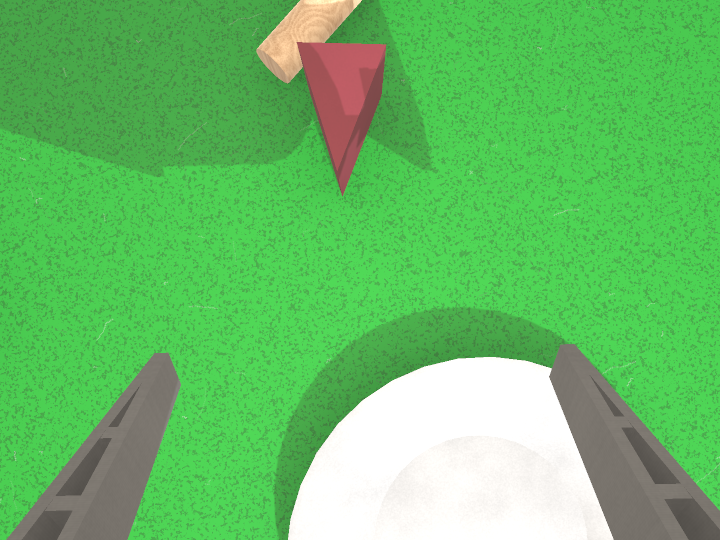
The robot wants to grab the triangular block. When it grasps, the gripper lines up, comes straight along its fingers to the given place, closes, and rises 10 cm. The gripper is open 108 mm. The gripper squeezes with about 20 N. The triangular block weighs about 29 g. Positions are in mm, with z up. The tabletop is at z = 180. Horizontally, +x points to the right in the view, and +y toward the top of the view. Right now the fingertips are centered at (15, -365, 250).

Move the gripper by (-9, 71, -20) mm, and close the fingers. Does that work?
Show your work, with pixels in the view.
Open fingertips: (178, 147) and (497, 139)
Their height above the table: 50 mm
Way in: clear.
Between the pads: nothing. They close 6 mm short of it.
Answer: No.

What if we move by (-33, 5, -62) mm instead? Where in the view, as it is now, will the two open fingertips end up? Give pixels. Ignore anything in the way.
(159, 334) and (412, 328)

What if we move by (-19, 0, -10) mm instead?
(125, 363) and (476, 356)

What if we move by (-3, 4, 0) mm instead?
(163, 354) and (542, 346)

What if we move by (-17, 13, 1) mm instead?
(114, 323) and (493, 314)
